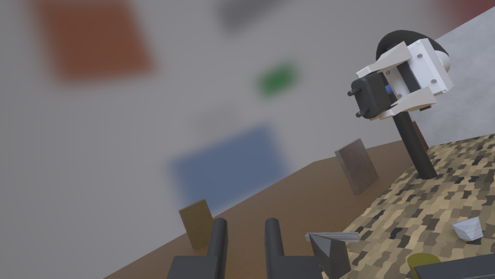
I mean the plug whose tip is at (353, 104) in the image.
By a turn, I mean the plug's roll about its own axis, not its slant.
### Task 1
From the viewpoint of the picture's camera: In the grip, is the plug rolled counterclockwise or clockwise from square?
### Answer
clockwise
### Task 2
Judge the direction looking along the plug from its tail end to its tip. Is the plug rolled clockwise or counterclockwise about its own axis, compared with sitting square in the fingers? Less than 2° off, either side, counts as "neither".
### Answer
counterclockwise
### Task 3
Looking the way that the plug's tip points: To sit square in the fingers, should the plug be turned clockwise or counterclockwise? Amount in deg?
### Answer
clockwise, 6.6°
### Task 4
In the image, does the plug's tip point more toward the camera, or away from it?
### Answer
toward
